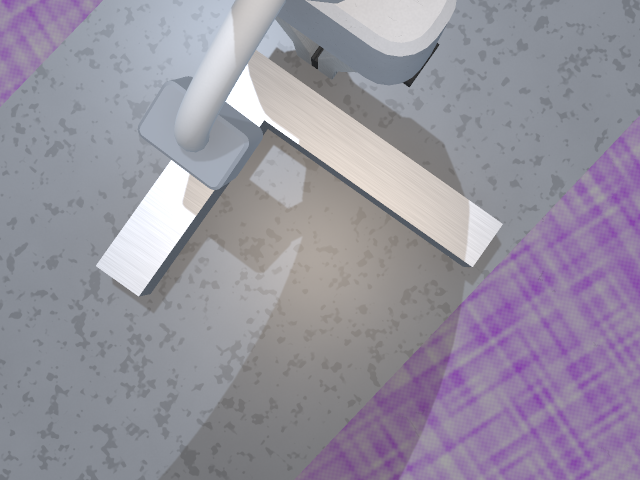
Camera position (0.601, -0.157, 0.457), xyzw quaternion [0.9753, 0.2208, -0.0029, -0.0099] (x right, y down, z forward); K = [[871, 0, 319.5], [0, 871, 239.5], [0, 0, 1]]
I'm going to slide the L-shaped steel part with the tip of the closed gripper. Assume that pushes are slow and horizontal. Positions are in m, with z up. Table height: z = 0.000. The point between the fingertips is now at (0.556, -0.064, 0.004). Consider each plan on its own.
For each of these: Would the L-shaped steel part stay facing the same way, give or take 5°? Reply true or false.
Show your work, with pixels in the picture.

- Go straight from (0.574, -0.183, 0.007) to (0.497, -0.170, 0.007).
Center of mass: (288, 174)
Path: (251, 280) to (129, 194)
Looking along the push, its line passes 0.055 m left of the center of mass.
Pushing on the left turns it clockwise.
Answer: false

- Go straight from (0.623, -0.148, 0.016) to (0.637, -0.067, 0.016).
Center of mass: (288, 174)
Path: (368, 260) to (461, 128)
Looking along the push, its line passes 0.058 m right of the center of mass.
Pushing on the right turns it counterclockwise.
Answer: false

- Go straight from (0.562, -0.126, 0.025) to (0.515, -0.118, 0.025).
Center of mass: (288, 174)
Path: (276, 168) to (198, 112)
Looking along the push, its line passes 0.001 m left of the center of mass.
That leaves almost no lever to turn it.
Answer: true

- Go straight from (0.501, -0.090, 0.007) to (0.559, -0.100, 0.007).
Center of mass: (288, 174)
Path: (202, 59) to (294, 124)
Looking along the push, its line passes 0.024 m left of the center of mass.
Pushing on the left turns it clockwise.
Answer: false

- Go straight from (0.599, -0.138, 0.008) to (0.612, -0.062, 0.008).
Center of mass: (288, 174)
Path: (332, 222) to (418, 100)
Looking along the push, its line passes 0.032 m right of the center of mass.
Pushing on the right turns it counterclockwise.
Answer: false

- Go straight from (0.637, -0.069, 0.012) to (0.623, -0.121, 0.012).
Center of mass: (288, 174)
Path: (458, 133) to (390, 212)
Looking along the push, its line passes 0.052 m left of the center of mass.
Pushing on the left turns it clockwise.
Answer: false
